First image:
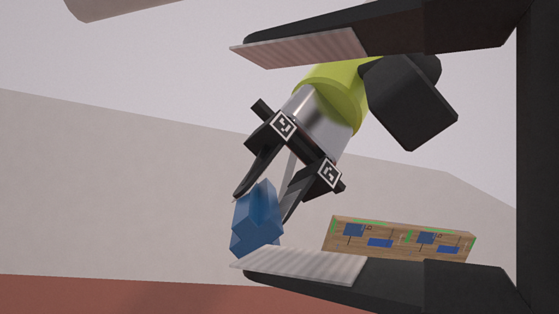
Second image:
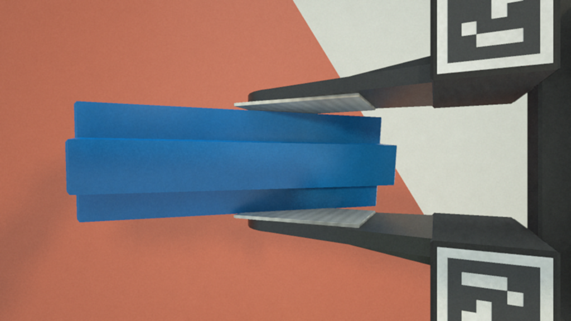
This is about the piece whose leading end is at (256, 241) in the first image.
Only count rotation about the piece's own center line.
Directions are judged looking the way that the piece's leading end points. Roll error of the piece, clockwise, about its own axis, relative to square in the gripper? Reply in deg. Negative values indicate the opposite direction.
-6
